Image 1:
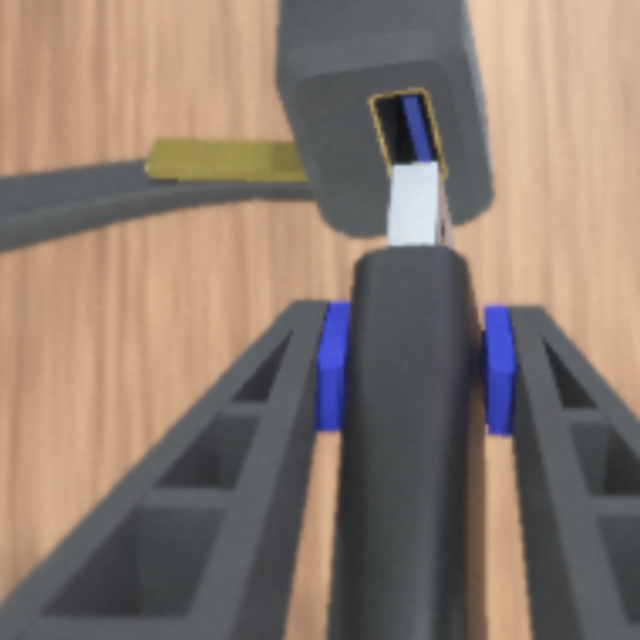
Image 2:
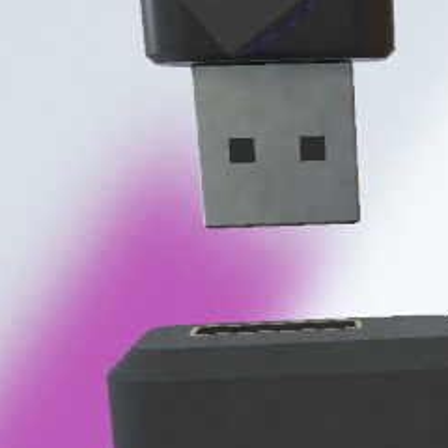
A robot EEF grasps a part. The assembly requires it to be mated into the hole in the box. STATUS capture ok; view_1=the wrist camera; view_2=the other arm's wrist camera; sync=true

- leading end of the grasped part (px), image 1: (423,204)
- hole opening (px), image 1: (409,138)
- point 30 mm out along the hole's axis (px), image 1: (418,394)
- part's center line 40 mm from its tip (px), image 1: (412,603)
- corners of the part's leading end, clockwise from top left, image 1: (390,164), (438,160), (455,242), (410,246)
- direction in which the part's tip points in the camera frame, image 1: [-0.01, -0.72, 0.69]
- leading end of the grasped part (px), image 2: (283,223)
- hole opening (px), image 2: (276,327)
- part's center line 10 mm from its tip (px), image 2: (274,90)
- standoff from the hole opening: 8.0 mm
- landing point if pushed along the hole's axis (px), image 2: (289,325)
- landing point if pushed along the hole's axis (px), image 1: (421,144)
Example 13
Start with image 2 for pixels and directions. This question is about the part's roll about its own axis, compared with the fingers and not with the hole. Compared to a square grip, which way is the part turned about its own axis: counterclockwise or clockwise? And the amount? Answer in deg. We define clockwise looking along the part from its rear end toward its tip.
counterclockwise, 10 deg
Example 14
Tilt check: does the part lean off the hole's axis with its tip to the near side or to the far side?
far side
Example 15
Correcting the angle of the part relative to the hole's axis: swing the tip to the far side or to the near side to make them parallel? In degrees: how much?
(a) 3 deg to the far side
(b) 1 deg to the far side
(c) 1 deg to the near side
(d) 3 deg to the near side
d
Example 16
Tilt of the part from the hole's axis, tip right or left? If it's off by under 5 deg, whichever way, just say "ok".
ok
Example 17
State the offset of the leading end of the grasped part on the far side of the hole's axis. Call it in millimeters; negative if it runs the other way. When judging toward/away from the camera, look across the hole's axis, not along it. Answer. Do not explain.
1.0
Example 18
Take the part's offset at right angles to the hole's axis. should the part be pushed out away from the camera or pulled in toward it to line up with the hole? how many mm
pulled in toward the camera, 1.0 mm
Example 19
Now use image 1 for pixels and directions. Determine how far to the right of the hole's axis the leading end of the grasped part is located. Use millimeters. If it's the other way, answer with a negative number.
1.2
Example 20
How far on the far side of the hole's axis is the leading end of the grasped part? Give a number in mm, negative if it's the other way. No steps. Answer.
0.9
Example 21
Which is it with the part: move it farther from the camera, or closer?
Move it closer to the camera, 0.9 mm.
